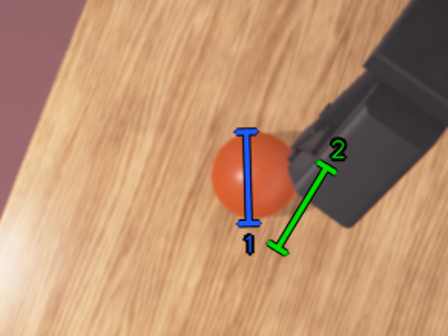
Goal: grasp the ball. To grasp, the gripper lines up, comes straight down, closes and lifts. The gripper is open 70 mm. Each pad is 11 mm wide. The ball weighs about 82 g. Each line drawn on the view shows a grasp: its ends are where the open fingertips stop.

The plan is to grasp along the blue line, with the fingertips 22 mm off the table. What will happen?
It's held firmly, and lifts cleanly.
